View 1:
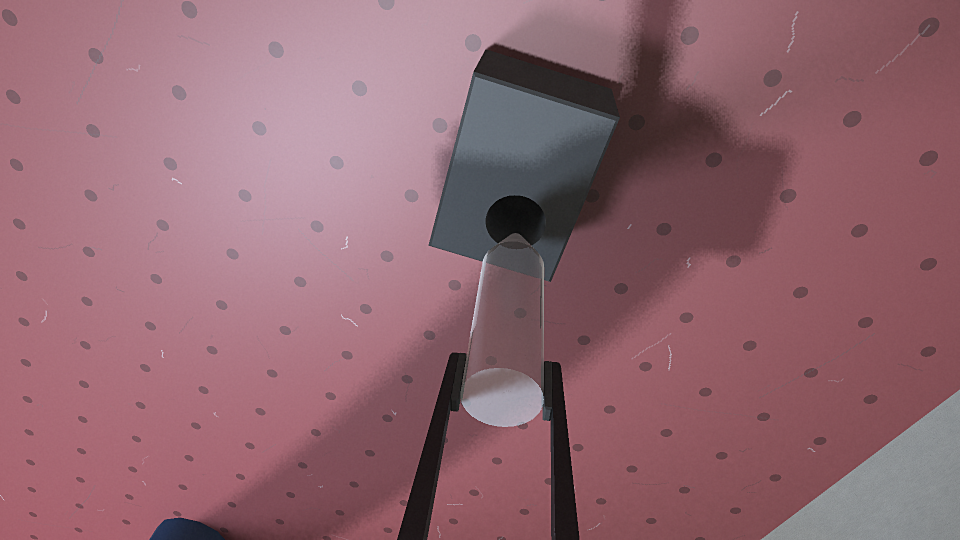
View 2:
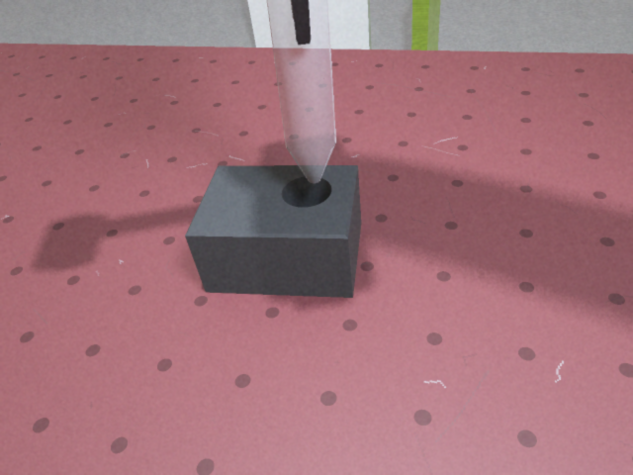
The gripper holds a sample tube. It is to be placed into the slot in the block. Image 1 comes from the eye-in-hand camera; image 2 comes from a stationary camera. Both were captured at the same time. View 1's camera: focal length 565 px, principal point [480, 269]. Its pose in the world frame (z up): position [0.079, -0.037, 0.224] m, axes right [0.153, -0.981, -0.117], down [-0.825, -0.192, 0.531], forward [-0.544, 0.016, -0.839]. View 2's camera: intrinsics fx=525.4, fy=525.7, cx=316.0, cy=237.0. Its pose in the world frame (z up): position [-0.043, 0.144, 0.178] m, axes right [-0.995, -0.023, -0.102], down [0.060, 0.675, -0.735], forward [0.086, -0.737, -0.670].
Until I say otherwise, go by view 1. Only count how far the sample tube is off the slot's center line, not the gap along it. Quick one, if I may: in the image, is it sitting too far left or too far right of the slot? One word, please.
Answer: right
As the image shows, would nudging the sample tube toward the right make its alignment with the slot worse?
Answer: Yes
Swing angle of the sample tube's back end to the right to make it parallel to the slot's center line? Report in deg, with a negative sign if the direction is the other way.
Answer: -1
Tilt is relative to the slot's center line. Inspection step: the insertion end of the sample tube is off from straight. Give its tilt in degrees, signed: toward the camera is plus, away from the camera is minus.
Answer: 2°
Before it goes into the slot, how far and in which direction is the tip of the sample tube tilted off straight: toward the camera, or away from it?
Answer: 2° toward the camera
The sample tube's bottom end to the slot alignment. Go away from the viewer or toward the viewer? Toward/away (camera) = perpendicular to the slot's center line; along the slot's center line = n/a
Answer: Toward
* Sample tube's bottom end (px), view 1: [515, 239]
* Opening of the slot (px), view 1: [515, 223]
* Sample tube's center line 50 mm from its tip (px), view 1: [508, 326]
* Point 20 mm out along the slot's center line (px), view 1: [511, 249]
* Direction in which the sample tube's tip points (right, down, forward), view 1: [0.09, -0.56, 0.83]
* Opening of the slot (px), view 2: [306, 191]
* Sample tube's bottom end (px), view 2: [314, 179]
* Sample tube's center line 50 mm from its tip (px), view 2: [303, 70]
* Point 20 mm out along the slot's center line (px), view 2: [301, 153]
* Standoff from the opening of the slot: 0.5 cm
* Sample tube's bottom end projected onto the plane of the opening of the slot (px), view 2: [315, 189]
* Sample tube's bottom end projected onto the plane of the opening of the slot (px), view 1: [516, 232]
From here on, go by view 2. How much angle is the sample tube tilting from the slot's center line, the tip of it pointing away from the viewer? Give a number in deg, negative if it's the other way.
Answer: -1
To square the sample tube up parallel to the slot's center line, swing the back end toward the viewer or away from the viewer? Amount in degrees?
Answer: Toward, 1°
